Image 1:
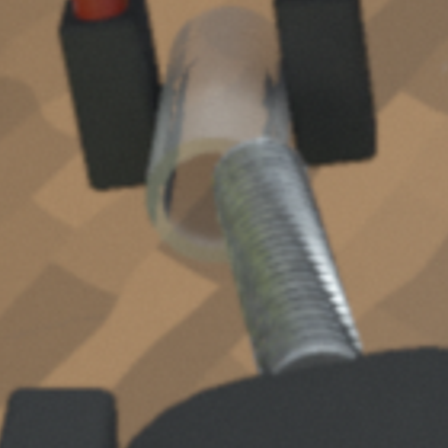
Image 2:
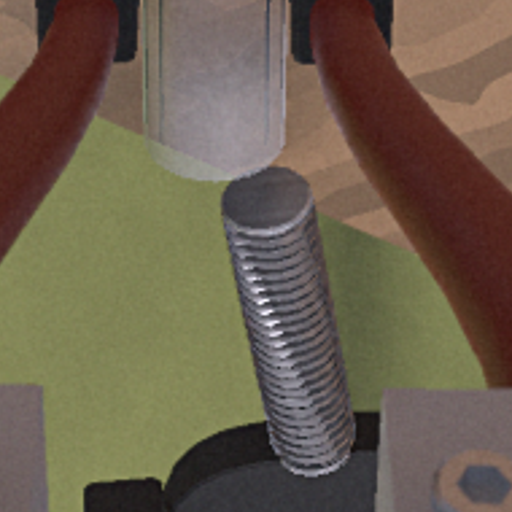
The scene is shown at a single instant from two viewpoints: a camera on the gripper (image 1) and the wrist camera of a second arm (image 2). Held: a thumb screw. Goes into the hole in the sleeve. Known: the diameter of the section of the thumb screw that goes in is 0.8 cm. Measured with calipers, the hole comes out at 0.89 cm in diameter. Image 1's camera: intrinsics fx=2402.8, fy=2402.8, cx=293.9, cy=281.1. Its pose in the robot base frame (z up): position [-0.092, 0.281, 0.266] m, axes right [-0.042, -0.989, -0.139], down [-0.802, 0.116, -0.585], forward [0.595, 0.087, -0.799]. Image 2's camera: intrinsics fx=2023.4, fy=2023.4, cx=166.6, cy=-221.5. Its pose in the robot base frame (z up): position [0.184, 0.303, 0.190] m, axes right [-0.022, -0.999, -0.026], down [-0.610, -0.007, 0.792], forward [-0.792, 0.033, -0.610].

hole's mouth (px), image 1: (215, 200)
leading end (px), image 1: (258, 178)
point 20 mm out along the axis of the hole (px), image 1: (202, 318)
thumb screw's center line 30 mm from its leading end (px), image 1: (317, 388)
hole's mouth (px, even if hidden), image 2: (214, 136)
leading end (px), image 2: (265, 196)
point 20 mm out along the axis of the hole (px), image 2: (213, 320)
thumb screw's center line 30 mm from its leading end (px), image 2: (313, 437)
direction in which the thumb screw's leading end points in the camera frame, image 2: [-0.17, -0.83, -0.53]
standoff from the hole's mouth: 3.6 mm
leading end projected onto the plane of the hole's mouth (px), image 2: (266, 162)
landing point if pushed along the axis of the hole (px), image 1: (260, 159)
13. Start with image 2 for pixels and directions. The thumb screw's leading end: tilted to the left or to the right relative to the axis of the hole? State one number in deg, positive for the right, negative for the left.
-9
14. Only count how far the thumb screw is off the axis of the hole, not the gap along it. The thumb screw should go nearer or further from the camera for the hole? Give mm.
Further, 3.3 mm.
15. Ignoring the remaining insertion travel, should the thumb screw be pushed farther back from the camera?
Yes.
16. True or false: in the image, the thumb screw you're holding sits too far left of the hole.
False
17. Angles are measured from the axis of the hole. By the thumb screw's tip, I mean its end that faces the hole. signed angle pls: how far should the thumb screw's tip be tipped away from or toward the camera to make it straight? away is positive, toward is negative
+5°
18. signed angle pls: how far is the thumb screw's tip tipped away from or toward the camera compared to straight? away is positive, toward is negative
-5°
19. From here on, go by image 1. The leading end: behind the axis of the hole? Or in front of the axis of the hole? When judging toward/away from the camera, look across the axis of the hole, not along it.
in front
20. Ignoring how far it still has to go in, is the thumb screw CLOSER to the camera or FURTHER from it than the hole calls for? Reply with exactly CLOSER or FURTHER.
CLOSER
